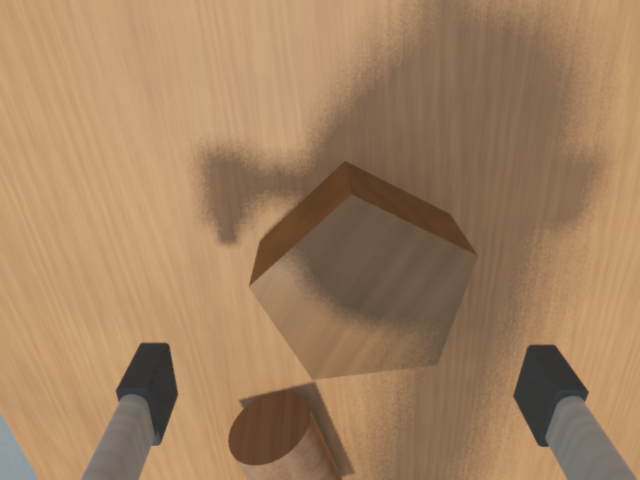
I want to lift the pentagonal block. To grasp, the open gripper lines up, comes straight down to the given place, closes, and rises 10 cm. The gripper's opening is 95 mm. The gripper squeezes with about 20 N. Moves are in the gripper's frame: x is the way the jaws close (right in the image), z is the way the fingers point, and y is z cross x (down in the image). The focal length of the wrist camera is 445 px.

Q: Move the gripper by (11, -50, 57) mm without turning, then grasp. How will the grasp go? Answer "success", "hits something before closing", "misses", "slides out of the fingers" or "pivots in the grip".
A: misses

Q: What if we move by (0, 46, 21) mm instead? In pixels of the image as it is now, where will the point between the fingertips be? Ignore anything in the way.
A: (338, 423)

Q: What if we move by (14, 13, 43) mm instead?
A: (375, 313)
